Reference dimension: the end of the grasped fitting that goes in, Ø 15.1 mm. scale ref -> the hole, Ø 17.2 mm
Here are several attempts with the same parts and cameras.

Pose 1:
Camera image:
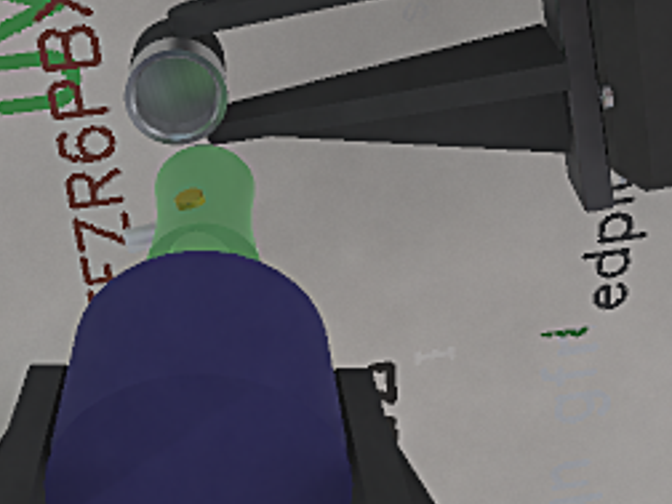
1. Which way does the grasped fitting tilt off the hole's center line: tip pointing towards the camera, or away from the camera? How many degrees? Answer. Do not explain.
Towards, 2.1 deg
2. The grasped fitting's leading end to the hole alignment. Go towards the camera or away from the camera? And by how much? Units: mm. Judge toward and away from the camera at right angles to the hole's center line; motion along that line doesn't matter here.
Towards, 16 mm
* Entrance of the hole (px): (176, 98)

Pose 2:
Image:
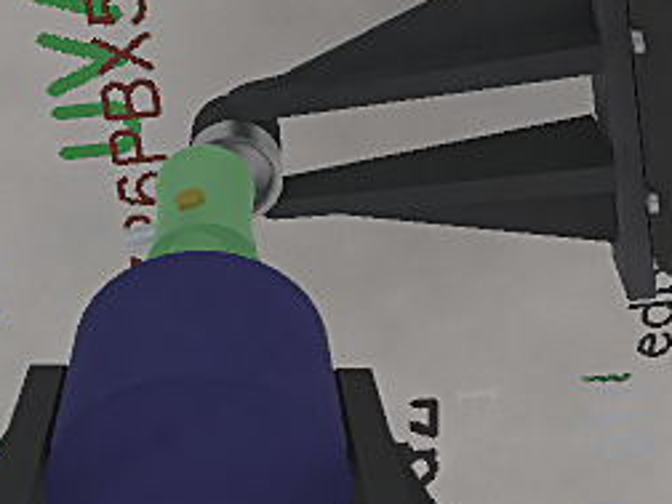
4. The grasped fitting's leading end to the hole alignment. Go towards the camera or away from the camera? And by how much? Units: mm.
Away, 3 mm
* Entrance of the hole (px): (233, 180)

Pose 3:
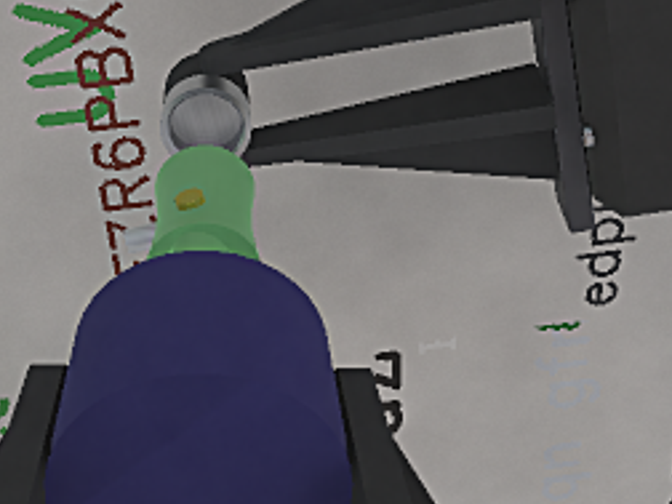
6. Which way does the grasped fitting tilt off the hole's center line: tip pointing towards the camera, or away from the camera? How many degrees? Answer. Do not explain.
0.0 deg
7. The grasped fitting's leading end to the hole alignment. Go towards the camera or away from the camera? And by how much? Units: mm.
Towards, 1 mm
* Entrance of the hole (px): (205, 129)

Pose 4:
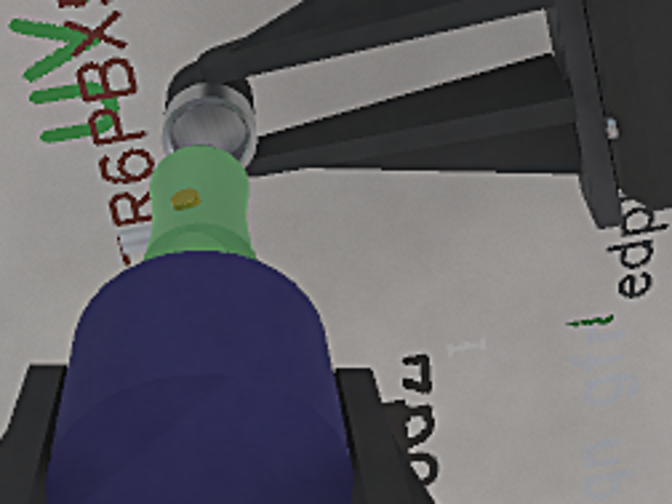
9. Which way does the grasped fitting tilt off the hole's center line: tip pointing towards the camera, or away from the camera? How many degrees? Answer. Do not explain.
Away, 0.1 deg
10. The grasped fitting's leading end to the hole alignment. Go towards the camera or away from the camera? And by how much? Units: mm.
Towards, 2 mm
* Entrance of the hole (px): (209, 140)

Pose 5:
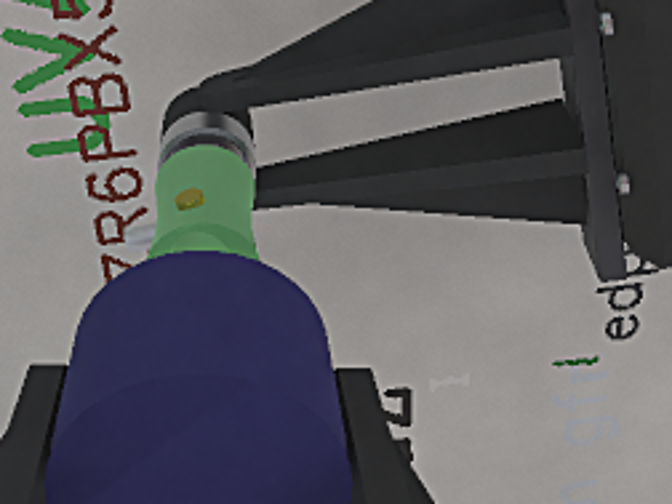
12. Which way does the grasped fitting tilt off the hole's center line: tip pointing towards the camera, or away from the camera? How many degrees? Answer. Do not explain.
0.0 deg
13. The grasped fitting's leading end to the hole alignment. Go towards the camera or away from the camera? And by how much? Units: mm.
Away, 1 mm
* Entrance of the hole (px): (206, 171)

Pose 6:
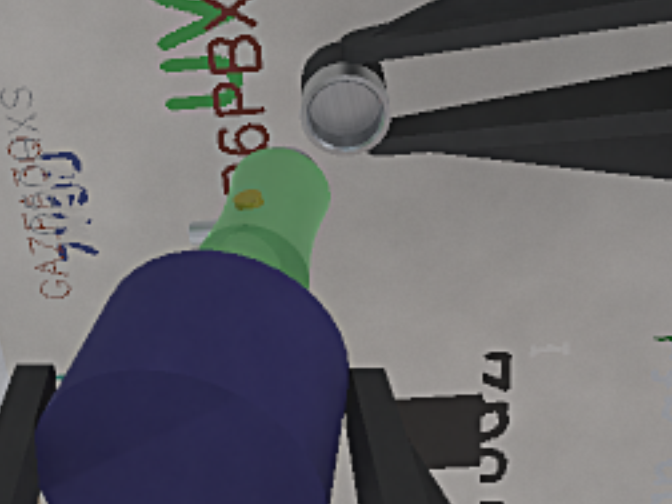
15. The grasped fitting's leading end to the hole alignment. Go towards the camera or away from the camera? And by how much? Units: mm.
Towards, 1 mm
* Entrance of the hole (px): (345, 116)

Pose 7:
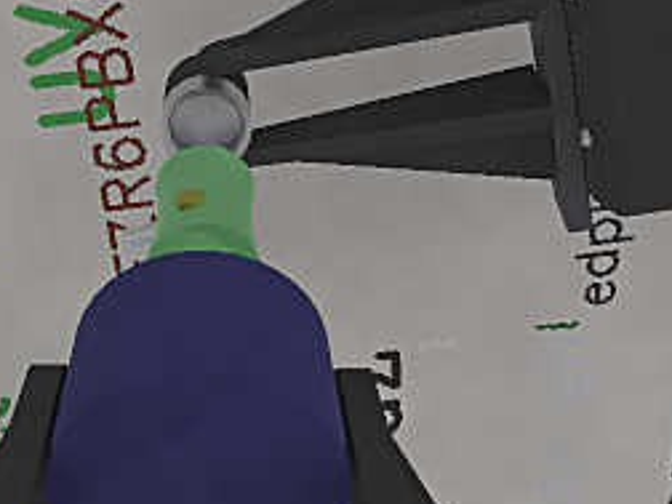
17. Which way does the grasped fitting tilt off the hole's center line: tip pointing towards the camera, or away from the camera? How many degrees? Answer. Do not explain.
0.0 deg
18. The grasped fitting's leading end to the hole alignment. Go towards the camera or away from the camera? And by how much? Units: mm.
0 mm
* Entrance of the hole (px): (206, 130)
